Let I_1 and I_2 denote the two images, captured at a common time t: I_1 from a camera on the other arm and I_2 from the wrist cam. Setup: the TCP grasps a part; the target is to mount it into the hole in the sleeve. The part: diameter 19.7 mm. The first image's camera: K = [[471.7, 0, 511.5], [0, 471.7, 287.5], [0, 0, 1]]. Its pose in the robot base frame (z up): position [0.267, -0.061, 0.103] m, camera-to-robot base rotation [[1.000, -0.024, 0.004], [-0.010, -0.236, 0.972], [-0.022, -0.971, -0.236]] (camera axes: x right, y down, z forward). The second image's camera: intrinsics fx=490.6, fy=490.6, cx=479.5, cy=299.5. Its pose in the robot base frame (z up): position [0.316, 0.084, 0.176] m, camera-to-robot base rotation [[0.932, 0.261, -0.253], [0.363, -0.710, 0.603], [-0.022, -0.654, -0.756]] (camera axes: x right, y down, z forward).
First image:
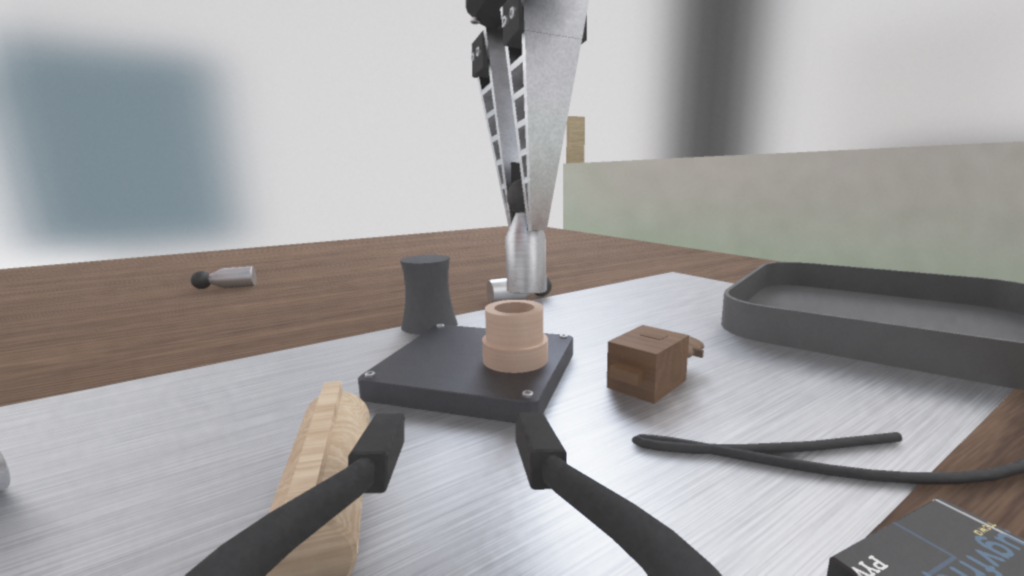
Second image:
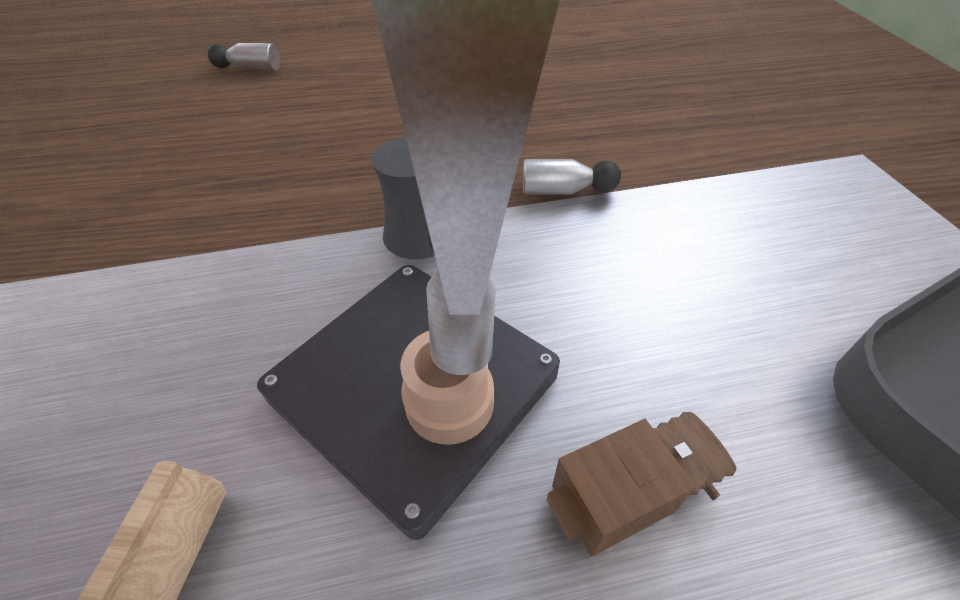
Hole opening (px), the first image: x=514, y=307
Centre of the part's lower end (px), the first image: x=526, y=291
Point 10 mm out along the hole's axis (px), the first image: x=513, y=287
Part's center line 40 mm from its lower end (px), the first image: x=525, y=209
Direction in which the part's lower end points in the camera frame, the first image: [0.02, 0.99, 0.11]
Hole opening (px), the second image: x=444, y=361
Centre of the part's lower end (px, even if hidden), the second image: x=461, y=351
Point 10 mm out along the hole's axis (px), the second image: x=441, y=344
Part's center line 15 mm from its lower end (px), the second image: x=461, y=318
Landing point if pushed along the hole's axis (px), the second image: x=462, y=365
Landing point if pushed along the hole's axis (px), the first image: x=526, y=306
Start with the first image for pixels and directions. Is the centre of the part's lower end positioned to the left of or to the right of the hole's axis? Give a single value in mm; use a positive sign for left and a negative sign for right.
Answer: -6
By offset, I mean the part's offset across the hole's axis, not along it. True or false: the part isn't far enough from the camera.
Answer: False
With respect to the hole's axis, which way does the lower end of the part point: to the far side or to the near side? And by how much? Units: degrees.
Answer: Near side, 7°
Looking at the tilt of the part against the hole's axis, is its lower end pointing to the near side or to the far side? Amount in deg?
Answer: Near side, 7°
